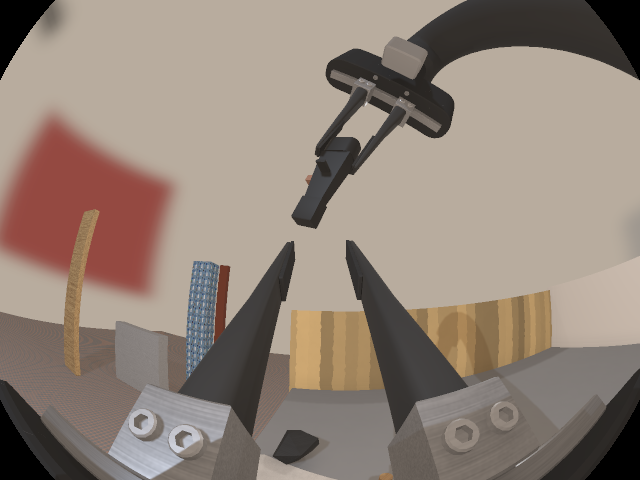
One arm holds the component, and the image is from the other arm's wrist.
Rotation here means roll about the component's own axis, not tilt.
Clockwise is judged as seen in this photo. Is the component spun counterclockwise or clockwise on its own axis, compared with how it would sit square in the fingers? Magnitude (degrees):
30° counterclockwise
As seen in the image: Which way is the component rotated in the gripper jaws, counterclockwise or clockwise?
Counterclockwise
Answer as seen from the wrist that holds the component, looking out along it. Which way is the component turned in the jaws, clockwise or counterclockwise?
Clockwise
